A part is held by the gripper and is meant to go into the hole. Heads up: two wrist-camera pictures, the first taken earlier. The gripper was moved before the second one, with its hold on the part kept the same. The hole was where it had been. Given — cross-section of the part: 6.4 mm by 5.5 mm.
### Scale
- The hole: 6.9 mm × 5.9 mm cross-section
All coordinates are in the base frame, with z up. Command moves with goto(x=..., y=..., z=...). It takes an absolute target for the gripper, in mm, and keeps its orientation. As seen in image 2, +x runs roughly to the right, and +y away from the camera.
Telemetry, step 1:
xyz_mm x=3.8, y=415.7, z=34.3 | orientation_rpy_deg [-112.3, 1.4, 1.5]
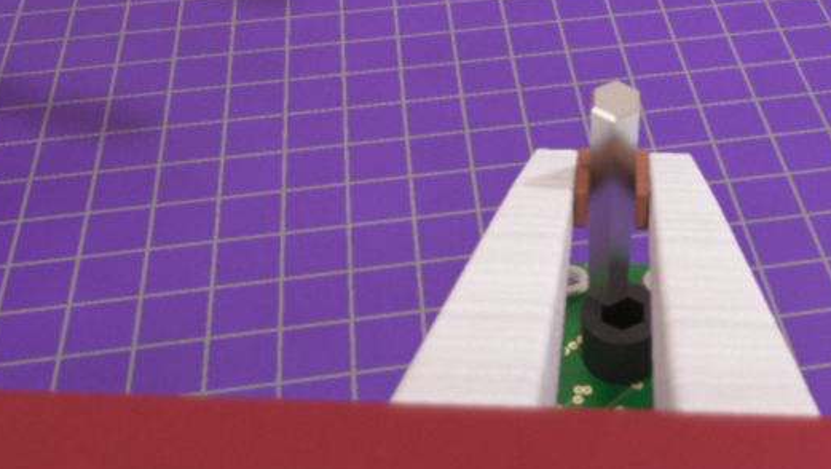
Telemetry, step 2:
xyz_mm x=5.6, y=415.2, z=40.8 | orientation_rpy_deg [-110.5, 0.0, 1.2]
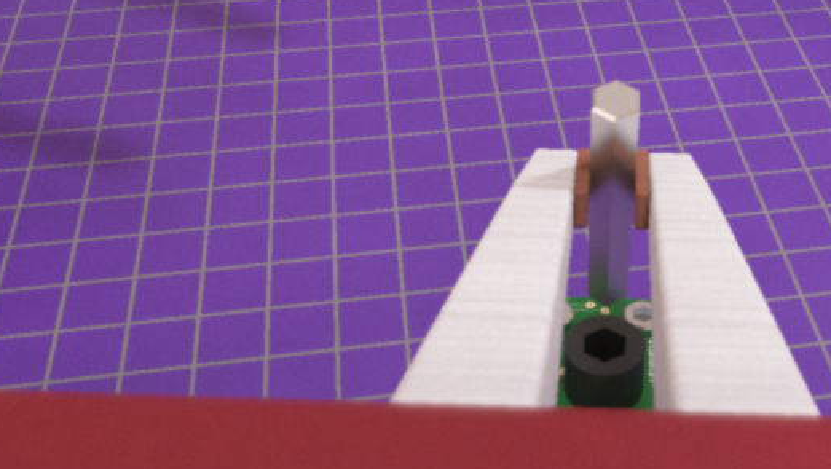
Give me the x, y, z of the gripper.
x=5.6, y=415.2, z=40.8
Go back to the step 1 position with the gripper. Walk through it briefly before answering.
Now at x=5.6, y=415.2, z=40.8
Move by x=-1.8, y=0.5, z=-6.5
x: 5.6 - 1.8 = 3.8
y: 415.2 + 0.5 = 415.7
z: 40.8 - 6.5 = 34.3
So: goto(x=3.8, y=415.7, z=34.3)
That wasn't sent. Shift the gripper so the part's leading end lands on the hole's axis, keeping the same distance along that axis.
goto(x=5.5, y=411.2, z=40.8)
